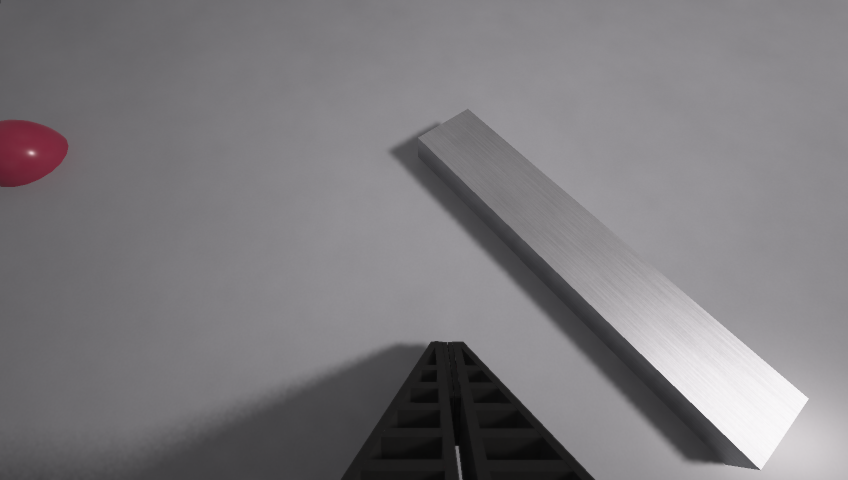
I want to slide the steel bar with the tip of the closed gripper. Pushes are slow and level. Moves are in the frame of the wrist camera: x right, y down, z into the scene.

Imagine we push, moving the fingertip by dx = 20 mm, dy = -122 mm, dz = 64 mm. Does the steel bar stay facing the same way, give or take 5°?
No.
